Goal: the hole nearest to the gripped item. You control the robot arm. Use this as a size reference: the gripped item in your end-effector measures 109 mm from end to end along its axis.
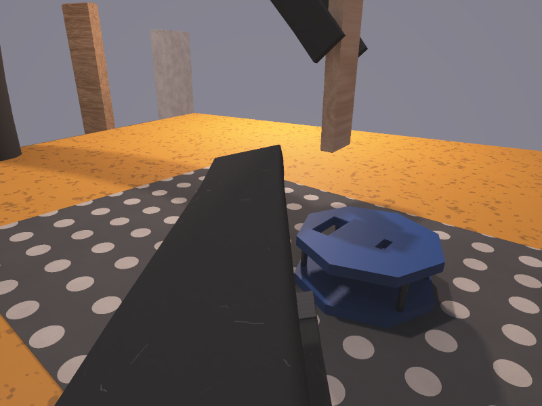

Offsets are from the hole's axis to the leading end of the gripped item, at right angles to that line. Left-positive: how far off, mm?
3 mm
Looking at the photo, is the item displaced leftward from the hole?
Yes
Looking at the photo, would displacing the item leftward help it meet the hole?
No
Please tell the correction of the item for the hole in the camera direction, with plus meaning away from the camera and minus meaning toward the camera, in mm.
-7 mm
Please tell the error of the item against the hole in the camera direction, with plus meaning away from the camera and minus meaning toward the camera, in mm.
+7 mm
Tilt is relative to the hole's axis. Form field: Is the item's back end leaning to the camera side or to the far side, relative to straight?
The back end leans 2° to the camera side.
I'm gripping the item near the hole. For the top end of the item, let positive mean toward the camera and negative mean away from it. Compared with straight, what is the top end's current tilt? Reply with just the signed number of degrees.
2
